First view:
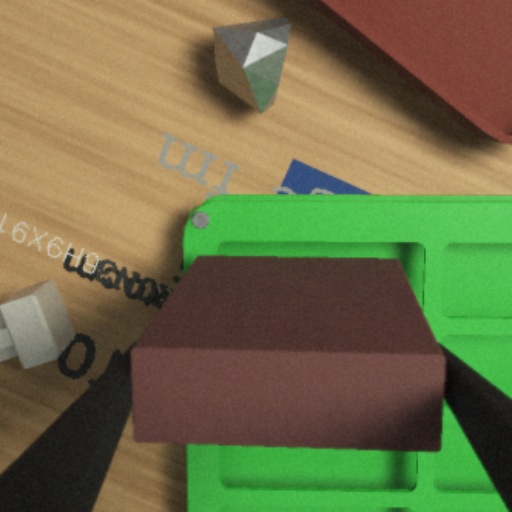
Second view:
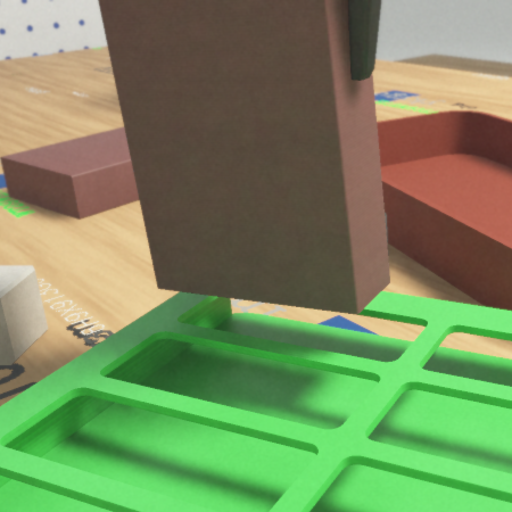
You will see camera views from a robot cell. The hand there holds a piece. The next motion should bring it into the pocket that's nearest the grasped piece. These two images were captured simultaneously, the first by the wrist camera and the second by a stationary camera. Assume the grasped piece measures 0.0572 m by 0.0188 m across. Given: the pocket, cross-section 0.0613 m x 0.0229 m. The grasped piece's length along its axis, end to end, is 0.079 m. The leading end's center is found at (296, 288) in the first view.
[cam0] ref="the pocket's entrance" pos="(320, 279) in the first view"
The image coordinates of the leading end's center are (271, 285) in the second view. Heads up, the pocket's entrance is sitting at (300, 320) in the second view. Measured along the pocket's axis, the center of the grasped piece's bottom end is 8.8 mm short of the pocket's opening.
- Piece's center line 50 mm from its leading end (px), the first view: (290, 347)
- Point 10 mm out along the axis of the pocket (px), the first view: (321, 288)
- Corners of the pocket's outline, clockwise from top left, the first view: (216, 241), (426, 242), (423, 318), (217, 316)
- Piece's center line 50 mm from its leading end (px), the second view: (241, 82)
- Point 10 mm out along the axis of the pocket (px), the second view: (296, 284)
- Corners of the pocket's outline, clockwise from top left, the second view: (172, 321), (224, 285), (431, 320), (394, 364)
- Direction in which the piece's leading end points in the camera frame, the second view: [0.08, 0.92, 0.38]
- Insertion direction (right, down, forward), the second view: [0.04, 0.92, 0.39]
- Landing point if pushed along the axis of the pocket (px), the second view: (274, 317)
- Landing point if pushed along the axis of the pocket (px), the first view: (296, 281)
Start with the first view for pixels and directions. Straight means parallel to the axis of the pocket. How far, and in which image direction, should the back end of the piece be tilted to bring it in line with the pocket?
2° to the right
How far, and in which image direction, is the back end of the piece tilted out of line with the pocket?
2° to the left
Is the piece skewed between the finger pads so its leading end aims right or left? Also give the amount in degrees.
Right, 4°
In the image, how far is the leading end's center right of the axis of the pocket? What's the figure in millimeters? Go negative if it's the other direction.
-7.1
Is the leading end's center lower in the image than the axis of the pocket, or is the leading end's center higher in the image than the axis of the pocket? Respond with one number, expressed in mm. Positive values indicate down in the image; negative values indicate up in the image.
0.6
